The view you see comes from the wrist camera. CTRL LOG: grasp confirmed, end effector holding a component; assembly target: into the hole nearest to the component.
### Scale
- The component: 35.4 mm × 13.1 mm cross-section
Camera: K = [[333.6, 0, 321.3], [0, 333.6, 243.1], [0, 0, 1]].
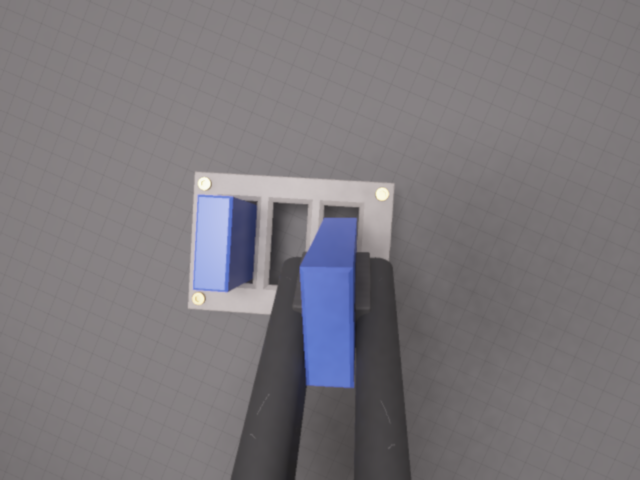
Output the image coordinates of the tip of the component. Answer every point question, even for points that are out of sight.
(341, 258)

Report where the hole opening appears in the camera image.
(339, 248)

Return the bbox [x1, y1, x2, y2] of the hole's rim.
[318, 204, 359, 291]

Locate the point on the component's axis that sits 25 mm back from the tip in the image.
(336, 282)

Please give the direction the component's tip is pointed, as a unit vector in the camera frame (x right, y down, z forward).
[0.12, -0.30, 0.95]

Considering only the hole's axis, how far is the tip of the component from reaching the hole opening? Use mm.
Can't tell exactly from nearly end-on: about 0 to 15 mm. A side view would help.

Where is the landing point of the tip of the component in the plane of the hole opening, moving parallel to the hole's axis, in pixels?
(340, 256)

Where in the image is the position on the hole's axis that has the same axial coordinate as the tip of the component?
(339, 249)

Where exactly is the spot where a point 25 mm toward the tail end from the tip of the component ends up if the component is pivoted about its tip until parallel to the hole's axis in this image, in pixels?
(342, 263)

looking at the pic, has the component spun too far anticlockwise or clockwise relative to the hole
anticlockwise

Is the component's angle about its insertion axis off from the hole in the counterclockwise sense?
Yes.

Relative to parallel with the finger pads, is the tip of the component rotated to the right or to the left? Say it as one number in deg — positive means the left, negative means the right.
0.1

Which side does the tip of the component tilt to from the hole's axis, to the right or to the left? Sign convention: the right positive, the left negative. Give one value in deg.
4.7

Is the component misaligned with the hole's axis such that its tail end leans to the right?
No

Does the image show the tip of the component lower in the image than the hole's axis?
Yes

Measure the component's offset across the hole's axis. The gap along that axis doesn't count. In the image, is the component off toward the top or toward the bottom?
Bottom

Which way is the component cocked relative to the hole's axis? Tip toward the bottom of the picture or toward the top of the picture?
Up

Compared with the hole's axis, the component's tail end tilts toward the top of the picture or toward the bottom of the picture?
Down

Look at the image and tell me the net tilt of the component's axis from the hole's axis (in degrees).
16.3
